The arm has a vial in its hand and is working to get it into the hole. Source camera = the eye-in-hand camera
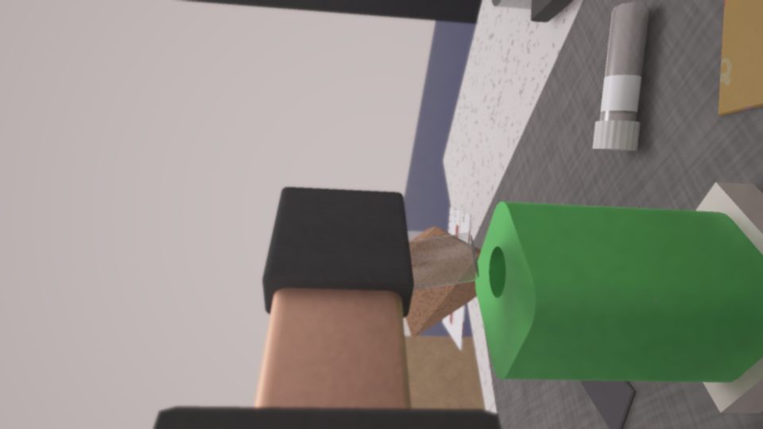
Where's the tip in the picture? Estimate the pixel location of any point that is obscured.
[474, 255]
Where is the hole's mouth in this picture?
[496, 271]
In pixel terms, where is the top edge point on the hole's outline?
[497, 246]
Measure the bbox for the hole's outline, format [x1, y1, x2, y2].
[488, 246, 505, 298]
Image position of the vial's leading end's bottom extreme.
[478, 277]
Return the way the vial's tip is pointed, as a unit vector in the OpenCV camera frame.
[0.98, -0.17, -0.09]
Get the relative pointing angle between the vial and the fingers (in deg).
90 degrees
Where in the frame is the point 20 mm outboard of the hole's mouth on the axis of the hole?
[389, 268]
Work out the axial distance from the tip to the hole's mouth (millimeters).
5.0 mm
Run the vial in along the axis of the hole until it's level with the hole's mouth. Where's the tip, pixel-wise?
[501, 256]
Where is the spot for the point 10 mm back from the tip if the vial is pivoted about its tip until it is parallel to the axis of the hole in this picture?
[419, 253]
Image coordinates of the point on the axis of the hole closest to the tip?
[470, 271]
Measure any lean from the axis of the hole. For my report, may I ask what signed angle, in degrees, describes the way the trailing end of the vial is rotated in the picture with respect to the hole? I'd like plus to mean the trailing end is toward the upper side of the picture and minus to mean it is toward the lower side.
-11°
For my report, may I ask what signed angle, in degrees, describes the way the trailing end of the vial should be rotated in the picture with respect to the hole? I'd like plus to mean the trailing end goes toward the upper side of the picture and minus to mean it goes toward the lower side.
+11°
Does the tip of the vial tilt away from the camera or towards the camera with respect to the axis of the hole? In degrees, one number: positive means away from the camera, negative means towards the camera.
-11
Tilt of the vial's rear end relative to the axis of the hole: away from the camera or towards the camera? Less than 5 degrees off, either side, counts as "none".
Away
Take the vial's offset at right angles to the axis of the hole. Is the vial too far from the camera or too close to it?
Too close to the camera, by 2.6 mm.
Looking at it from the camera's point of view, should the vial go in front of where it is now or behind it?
behind
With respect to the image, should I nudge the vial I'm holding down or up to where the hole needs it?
down
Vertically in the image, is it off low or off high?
High
